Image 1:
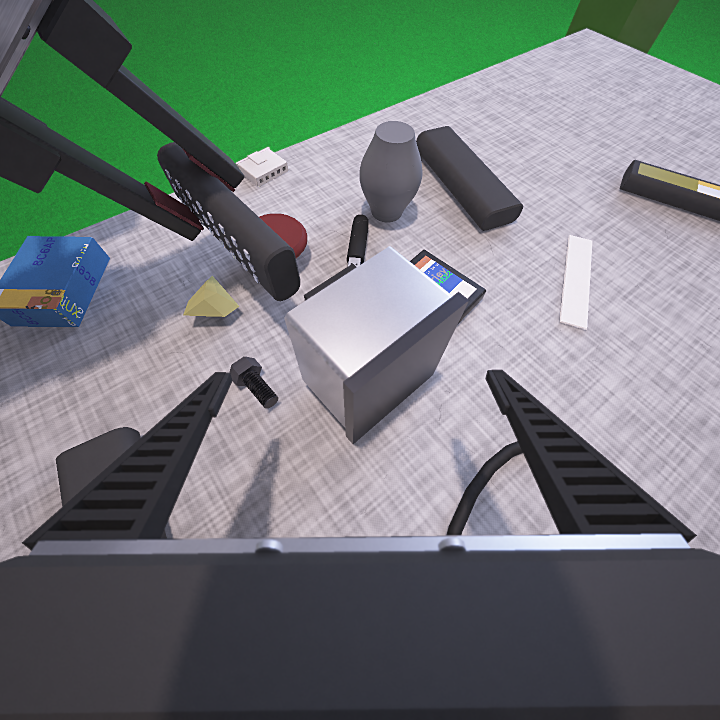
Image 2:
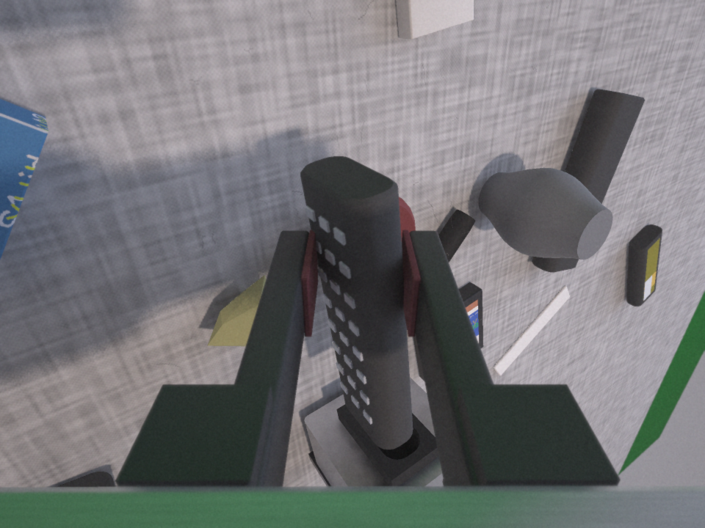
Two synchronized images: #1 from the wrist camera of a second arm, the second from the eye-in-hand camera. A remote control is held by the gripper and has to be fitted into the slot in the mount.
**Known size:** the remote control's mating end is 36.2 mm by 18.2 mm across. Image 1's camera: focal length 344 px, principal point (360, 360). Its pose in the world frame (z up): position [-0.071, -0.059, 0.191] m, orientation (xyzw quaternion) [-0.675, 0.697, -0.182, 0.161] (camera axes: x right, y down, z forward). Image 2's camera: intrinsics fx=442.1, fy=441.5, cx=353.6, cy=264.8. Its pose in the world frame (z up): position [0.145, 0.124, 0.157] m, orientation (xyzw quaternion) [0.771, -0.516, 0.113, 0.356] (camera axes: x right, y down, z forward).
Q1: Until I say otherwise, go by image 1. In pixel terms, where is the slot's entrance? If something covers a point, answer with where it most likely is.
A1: (331, 309)
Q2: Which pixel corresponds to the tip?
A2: (285, 277)
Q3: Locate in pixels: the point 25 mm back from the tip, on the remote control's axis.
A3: (258, 250)
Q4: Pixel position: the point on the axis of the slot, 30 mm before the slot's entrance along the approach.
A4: (297, 276)
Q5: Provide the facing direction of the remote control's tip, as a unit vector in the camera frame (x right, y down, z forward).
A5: [0.66, 0.67, -0.34]
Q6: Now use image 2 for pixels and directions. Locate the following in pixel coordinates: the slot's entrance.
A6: (386, 425)
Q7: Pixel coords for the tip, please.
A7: (377, 415)
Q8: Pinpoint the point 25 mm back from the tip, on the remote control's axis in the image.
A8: (372, 377)
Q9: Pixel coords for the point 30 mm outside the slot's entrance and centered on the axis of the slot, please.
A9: (381, 386)
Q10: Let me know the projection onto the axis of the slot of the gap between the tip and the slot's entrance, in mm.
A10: 26.3
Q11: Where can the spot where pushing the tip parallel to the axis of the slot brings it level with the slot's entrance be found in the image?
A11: (382, 449)
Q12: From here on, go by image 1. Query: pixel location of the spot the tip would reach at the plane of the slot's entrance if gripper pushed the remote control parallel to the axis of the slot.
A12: (316, 307)
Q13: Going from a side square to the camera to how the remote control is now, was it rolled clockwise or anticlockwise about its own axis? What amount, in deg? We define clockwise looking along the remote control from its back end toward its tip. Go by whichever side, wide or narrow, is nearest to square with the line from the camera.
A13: 20° anticlockwise
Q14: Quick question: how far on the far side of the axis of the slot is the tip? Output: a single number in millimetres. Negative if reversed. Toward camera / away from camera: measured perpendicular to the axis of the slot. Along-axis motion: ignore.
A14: -12.0
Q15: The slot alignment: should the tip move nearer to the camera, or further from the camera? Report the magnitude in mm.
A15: 12.0 mm further
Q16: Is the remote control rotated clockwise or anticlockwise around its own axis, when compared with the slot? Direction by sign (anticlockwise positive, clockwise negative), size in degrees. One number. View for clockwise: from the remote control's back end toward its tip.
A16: -1
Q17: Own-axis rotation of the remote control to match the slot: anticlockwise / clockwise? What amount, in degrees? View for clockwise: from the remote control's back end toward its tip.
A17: 1° anticlockwise
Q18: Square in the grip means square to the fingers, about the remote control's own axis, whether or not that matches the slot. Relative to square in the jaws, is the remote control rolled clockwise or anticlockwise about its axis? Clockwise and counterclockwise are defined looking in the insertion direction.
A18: Anticlockwise
